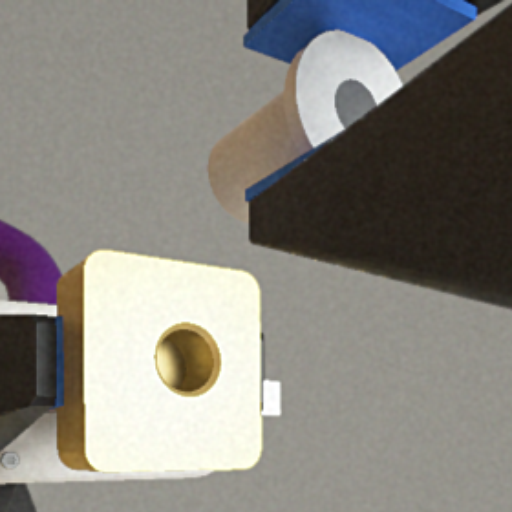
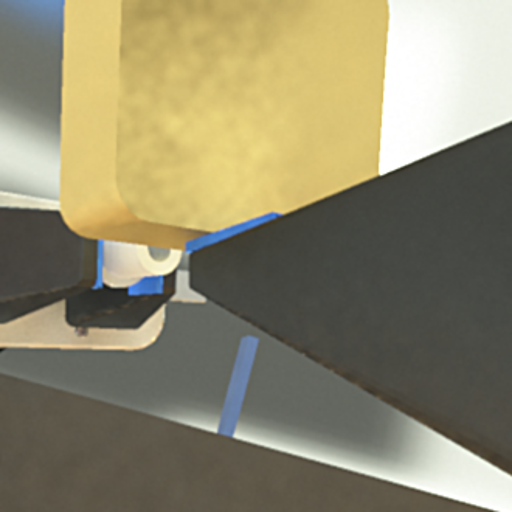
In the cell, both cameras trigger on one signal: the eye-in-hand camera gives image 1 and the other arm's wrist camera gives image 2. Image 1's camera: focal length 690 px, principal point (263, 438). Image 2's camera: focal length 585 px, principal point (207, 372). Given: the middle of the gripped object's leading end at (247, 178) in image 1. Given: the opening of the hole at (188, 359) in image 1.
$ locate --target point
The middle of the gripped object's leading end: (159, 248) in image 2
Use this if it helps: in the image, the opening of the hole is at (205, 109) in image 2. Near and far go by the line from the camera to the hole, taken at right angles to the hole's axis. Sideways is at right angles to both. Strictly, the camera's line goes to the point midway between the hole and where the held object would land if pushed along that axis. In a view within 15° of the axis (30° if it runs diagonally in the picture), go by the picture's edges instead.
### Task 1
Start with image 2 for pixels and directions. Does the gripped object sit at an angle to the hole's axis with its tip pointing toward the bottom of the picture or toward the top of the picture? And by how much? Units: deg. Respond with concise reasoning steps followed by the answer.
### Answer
Tip at (159, 248)
20 mm back along its center line: (119, 256)
If it were straight, that would be at (119, 256)
The difference has a component of 0.0 px toward the bottom of the picture
At about 4.19 px/mm, that's 0.0 / 4.19 = 0.0 mm
Its tail end leans asin(0.0 / 20) = 0° that way
So: 0°
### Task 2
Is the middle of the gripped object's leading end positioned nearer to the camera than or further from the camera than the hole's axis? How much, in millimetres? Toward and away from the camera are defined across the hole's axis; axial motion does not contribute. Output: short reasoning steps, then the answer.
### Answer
Image 2: tip at (159, 248), hole at (205, 109)
Image 1: tip at (247, 178), hole at (188, 359)
Let g be the gap along the axis, d the offset away from image 2's camera, and s the offset downward in image 2
s ≈ 19.1 mm
In image 2 it looks 20.8 mm out along the axis: 0.61 g - 0.78 d + 0.14 s = 20.8
In image 1 it looks 12.6 mm out along the axis: 0.47 g + 0.57 d - 0.68 s = 12.6
Solving: g = 42.4 mm, d = 9.9 mm
So: further, 9.9 mm
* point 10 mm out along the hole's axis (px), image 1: (215, 353)
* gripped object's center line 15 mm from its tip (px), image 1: (321, 131)
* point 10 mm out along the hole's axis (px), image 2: (169, 128)
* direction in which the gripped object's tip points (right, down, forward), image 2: [0.56, 0.08, -0.83]
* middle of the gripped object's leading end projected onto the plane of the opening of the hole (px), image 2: (291, 223)
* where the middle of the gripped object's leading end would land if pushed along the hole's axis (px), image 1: (119, 258)
